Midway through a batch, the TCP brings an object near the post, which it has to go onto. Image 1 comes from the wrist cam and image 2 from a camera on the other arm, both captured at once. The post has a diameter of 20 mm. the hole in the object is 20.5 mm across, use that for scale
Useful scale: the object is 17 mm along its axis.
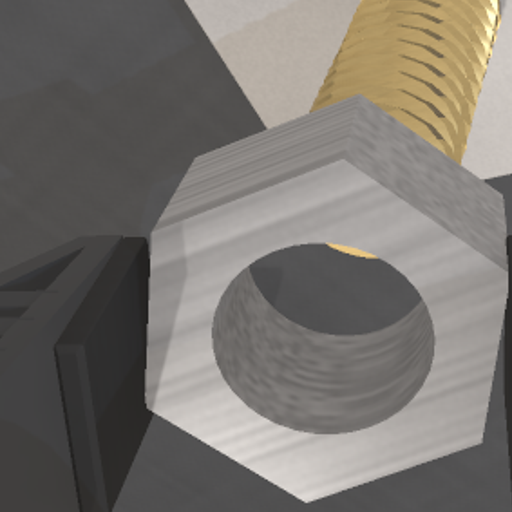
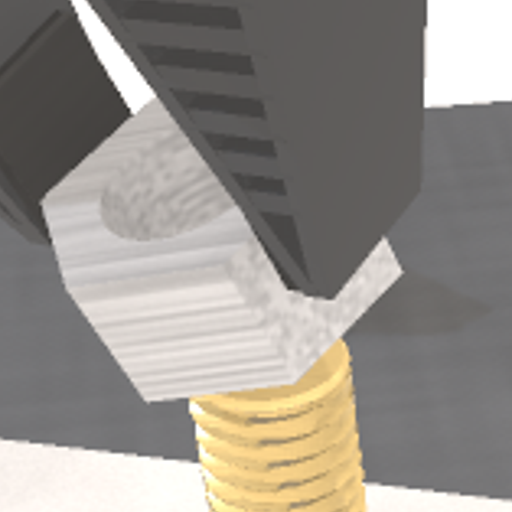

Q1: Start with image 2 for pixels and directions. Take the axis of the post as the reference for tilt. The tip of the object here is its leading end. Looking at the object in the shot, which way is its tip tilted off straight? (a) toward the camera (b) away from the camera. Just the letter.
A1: b
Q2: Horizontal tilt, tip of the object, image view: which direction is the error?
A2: Right
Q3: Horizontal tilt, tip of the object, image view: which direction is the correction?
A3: Left
